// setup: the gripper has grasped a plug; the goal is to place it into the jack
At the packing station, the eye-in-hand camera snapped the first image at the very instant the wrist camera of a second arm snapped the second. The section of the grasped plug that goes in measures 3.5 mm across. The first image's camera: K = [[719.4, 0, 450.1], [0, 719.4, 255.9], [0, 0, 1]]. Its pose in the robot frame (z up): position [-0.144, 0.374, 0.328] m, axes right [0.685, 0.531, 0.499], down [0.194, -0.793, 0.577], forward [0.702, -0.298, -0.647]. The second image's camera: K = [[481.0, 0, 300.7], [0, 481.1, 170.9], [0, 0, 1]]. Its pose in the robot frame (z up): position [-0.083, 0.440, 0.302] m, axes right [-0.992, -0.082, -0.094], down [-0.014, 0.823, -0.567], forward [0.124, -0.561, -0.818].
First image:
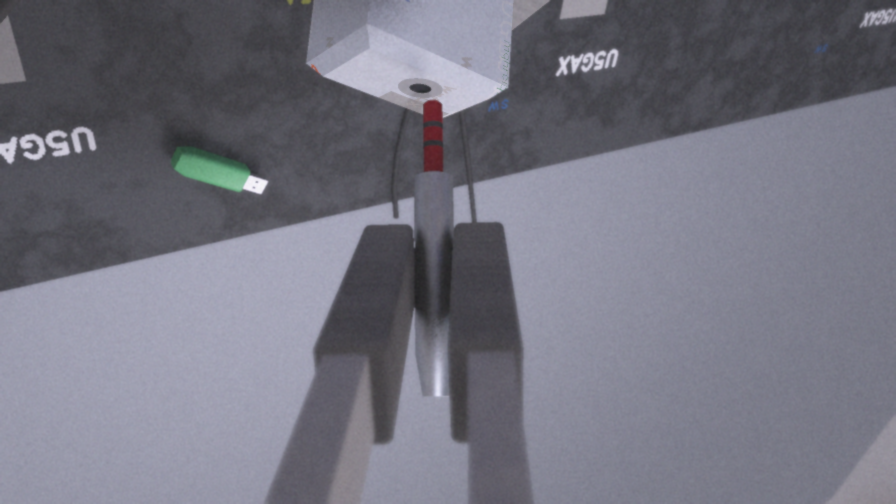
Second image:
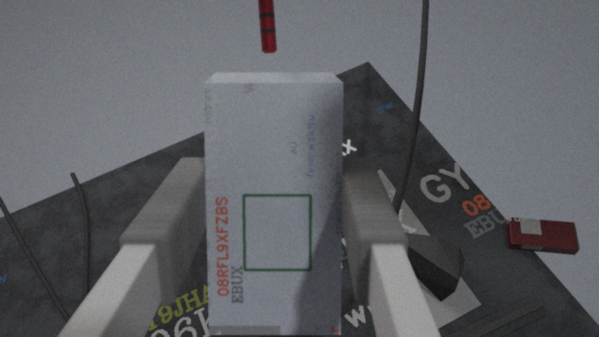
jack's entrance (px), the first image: (420, 88)
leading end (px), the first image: (432, 102)
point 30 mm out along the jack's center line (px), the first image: (406, 246)
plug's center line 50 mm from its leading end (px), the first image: (436, 388)
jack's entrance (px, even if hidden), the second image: (268, 74)
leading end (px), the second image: (269, 52)
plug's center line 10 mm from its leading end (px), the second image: (266, 7)
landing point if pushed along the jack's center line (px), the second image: (269, 73)
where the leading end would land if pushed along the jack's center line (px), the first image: (434, 78)
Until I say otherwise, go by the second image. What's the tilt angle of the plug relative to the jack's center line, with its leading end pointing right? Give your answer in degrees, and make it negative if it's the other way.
4
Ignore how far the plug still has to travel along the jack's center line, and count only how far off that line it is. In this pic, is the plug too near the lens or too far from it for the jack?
Too near
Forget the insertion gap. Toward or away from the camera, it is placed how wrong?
Too much toward the camera
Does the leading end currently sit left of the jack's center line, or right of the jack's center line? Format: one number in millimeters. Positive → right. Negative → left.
0.4
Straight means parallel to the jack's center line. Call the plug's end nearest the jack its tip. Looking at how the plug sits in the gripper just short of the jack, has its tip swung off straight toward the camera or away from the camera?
Its tip has swung 3° away from the camera.
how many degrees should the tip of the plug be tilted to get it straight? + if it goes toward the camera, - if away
+3°
